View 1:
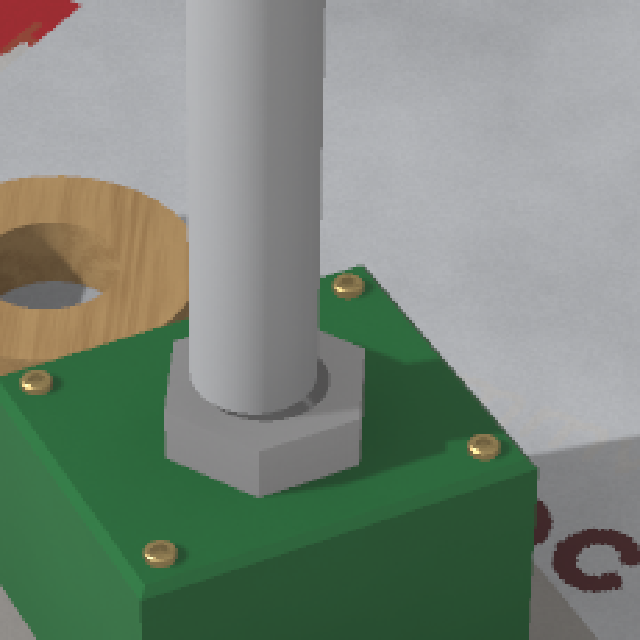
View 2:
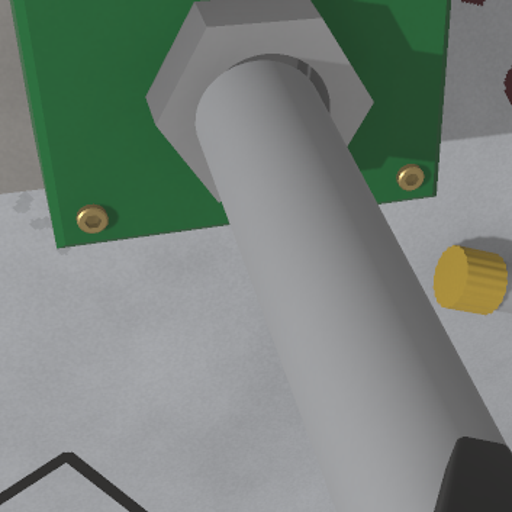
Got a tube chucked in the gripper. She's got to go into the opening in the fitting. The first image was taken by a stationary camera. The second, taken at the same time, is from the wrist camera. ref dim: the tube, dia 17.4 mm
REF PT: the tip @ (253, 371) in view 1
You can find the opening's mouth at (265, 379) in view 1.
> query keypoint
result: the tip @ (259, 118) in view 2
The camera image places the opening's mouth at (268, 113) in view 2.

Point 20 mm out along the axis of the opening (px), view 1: (265, 262)
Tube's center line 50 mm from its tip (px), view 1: (255, 73)
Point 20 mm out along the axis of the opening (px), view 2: (306, 188)
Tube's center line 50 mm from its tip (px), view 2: (367, 357)
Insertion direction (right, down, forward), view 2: [-0.36, -0.61, 0.70]
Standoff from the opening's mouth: 1.8 mm
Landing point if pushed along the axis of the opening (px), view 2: (256, 112)
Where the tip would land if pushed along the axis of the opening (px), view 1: (253, 381)
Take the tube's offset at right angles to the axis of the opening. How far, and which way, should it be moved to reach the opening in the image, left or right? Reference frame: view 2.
1.4 mm right
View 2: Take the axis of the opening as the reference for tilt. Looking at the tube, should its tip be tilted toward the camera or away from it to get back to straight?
away
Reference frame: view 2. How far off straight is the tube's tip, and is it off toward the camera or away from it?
2°, toward the camera
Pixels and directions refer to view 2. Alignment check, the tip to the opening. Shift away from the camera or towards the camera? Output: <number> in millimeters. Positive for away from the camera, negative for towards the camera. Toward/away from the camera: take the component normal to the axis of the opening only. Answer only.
0.9
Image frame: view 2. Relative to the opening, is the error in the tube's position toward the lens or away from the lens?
Toward the lens
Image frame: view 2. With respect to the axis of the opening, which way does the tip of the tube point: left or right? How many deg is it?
Right, 1°
